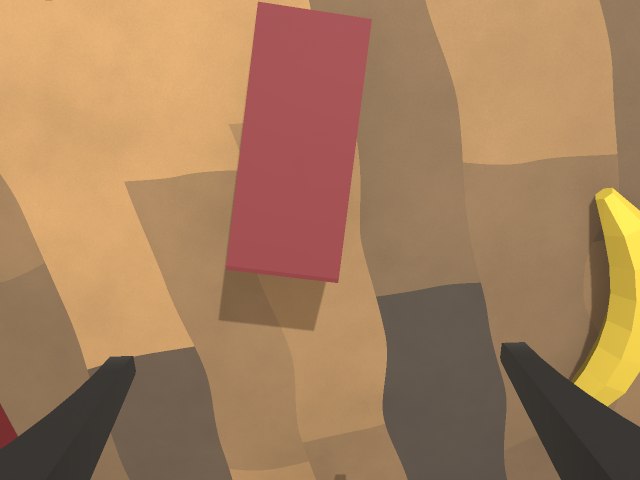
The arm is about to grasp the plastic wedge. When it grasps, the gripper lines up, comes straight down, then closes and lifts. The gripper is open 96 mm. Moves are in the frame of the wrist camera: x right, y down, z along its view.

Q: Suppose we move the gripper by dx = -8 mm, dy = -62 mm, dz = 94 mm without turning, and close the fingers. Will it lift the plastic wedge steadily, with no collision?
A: No.

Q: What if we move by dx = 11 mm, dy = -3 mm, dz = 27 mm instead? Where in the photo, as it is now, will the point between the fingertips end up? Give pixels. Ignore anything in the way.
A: [354, 327]

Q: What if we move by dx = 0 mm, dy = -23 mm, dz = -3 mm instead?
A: [318, 271]

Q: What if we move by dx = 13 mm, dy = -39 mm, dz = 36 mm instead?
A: [359, 213]
